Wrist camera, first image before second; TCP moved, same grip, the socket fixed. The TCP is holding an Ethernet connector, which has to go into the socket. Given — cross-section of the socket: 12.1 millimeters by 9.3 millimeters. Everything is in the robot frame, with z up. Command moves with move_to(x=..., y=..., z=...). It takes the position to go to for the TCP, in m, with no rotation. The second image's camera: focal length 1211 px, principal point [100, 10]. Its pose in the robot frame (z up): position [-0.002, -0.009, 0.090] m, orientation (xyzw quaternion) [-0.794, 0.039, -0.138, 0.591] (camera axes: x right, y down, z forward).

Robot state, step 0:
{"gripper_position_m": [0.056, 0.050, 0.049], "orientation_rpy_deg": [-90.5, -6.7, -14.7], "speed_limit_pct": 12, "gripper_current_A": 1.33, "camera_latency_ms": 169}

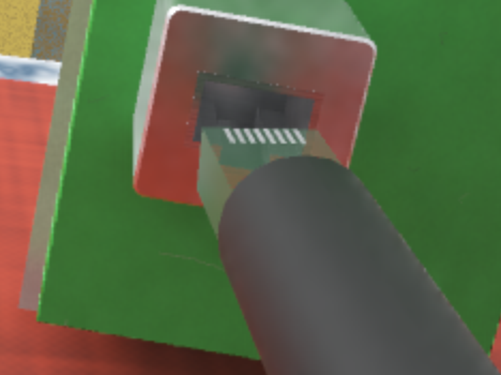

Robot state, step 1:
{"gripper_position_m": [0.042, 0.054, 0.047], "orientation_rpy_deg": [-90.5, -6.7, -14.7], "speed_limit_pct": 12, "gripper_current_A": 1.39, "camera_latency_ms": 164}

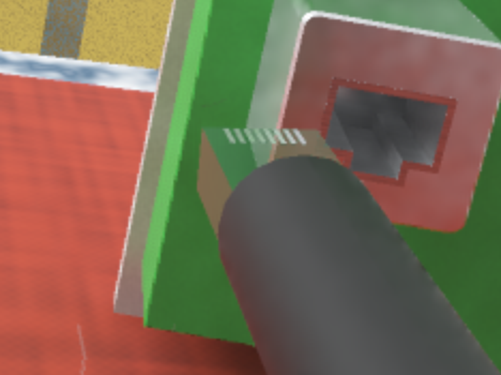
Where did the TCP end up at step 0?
[0.056, 0.050, 0.049]
